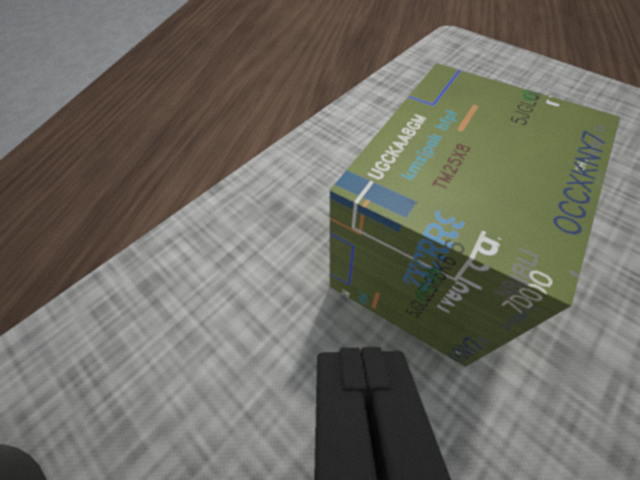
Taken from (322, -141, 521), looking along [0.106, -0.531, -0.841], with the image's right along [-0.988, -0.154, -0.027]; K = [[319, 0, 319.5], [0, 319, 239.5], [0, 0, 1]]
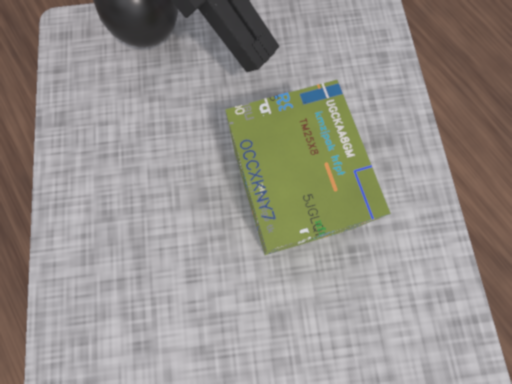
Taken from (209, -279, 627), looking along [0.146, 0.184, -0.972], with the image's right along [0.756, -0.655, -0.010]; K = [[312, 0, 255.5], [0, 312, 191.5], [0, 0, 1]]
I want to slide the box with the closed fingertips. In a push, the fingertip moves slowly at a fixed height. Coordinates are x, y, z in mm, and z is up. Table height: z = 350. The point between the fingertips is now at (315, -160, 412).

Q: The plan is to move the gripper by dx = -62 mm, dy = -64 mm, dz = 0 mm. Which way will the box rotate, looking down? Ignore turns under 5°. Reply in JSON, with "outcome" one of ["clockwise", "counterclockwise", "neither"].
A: {"outcome": "counterclockwise"}

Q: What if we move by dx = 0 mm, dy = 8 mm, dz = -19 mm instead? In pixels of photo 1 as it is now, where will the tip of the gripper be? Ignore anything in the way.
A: (353, 412)
